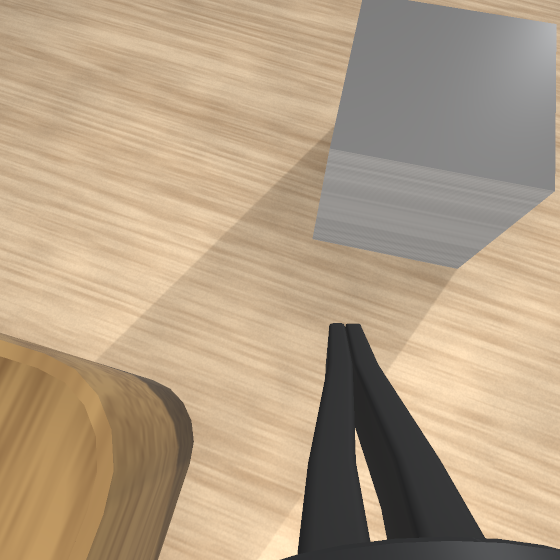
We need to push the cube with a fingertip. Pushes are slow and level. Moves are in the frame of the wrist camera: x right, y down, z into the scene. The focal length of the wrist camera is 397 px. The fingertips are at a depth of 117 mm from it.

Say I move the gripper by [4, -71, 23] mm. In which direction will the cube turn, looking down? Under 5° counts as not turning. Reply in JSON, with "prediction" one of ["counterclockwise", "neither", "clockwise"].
{"prediction": "clockwise"}
